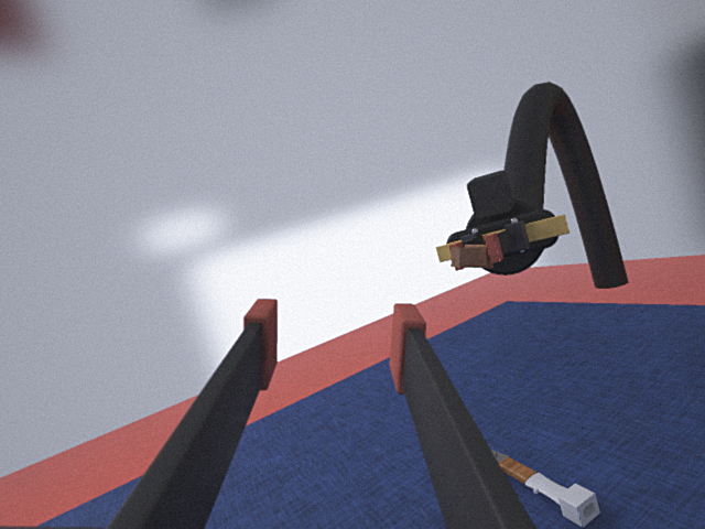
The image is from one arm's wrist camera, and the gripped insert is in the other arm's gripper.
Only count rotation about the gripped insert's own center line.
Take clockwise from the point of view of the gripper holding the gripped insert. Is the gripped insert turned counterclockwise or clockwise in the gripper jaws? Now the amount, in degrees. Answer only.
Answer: 15.2° counterclockwise

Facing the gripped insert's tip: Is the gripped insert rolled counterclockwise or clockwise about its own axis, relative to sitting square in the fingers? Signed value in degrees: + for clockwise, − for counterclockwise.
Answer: 15.2

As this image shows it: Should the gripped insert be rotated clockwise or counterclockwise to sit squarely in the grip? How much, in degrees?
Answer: 15.2° counterclockwise

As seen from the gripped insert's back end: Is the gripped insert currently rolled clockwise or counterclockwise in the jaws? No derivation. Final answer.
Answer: Counterclockwise
